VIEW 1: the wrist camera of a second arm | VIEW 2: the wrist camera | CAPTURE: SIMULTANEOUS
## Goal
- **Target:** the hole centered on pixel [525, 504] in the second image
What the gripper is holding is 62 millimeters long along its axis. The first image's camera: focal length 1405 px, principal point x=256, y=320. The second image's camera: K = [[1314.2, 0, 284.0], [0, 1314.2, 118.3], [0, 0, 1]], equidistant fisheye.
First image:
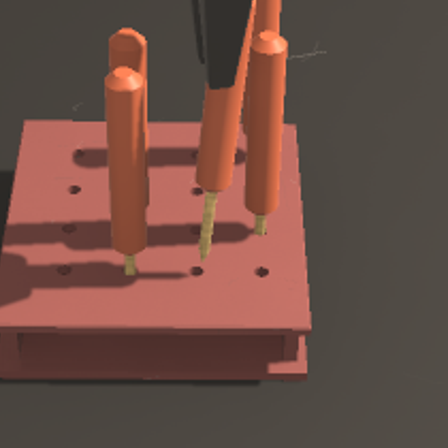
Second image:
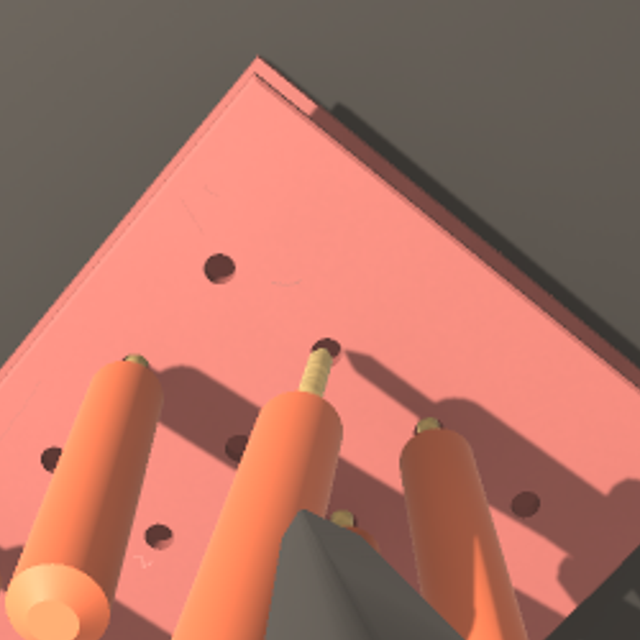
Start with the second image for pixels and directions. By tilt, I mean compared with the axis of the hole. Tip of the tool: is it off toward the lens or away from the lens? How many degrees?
Away from the lens, 2°

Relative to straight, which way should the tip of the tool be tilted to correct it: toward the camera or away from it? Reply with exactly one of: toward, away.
toward

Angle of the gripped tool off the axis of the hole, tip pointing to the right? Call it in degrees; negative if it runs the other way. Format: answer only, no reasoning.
7

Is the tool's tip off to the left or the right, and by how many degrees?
The right, 7°

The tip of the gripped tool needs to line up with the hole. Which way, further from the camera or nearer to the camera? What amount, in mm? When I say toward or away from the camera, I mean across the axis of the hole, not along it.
further, 24.2 mm

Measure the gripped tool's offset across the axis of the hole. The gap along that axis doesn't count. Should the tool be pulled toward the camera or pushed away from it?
pushed
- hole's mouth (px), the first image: x=64, y=269
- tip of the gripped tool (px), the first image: x=202, y=262
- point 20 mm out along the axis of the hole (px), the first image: x=58, y=194
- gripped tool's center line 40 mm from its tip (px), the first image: x=223, y=95
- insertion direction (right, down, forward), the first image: [-0.03, 0.74, 0.68]
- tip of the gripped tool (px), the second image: x=323, y=349
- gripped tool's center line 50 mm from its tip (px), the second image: x=244, y=611
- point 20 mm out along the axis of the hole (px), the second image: x=559, y=599
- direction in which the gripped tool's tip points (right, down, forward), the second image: [0.13, -0.17, 0.98]
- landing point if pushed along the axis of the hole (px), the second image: x=323, y=337
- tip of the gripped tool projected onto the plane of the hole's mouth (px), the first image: x=202, y=274
